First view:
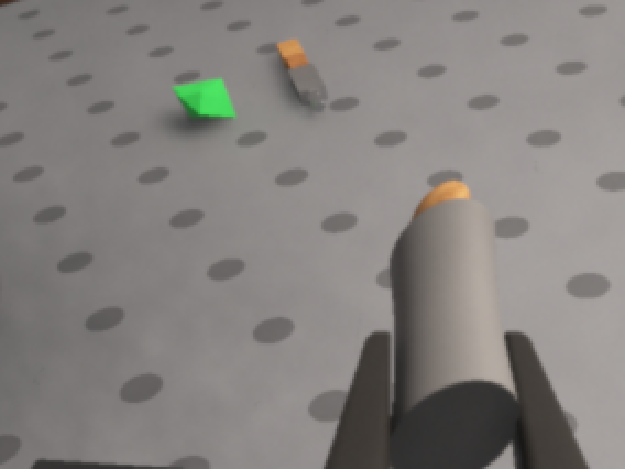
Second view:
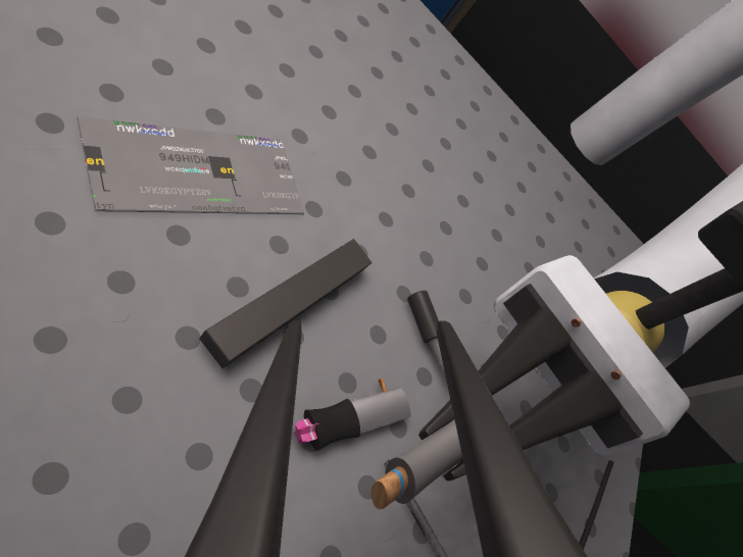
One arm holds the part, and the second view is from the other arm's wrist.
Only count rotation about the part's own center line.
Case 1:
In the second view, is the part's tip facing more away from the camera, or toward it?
toward

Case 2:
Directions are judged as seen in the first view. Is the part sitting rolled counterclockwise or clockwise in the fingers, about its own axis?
clockwise

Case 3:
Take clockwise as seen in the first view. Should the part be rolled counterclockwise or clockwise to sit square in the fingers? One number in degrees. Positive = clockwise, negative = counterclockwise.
-31

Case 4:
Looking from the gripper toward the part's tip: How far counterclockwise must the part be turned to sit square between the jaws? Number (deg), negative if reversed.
31

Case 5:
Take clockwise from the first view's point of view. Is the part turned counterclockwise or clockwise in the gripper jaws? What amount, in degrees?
31° clockwise
